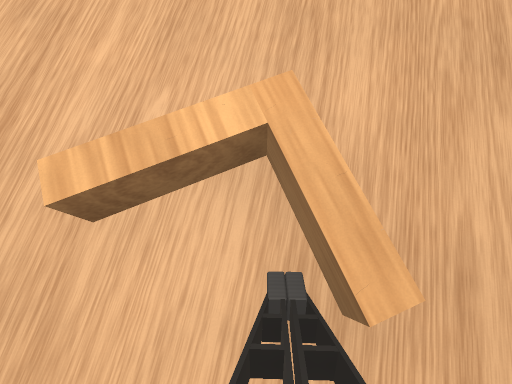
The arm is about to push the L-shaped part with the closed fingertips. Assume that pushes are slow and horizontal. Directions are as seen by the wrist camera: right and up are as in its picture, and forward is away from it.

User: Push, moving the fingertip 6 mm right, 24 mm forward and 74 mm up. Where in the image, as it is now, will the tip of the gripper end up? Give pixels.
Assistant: (291, 129)

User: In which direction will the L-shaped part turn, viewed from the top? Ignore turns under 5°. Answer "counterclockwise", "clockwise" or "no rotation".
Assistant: counterclockwise
